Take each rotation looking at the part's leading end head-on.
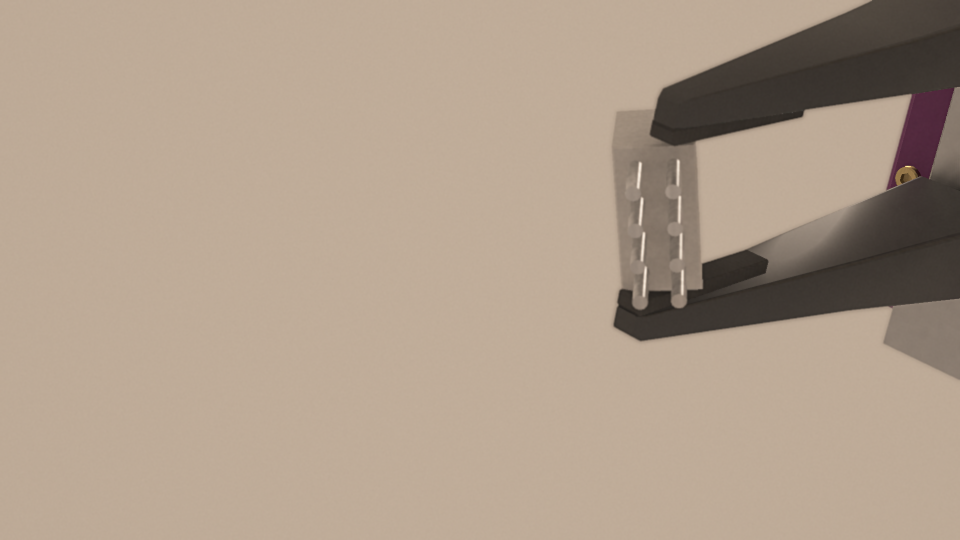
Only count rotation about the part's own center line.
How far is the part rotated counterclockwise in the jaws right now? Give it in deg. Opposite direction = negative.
+13.7

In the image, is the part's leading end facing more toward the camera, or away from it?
toward

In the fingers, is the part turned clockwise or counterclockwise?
counterclockwise
